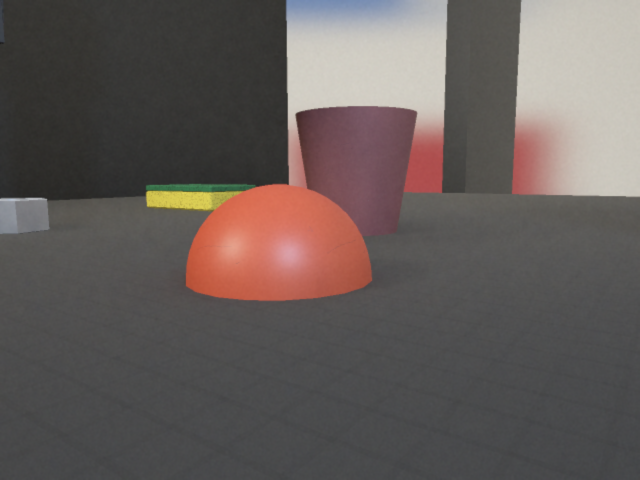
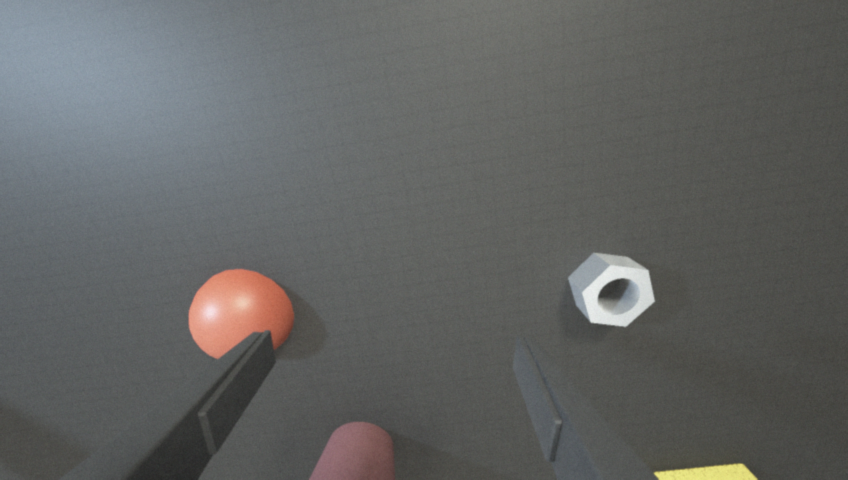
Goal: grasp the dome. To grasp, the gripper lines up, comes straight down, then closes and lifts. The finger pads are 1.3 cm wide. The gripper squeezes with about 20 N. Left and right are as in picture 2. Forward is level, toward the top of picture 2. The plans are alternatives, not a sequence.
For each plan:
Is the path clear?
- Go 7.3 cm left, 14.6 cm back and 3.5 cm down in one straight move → No.
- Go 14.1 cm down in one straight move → No.
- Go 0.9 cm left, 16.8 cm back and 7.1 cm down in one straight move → No.
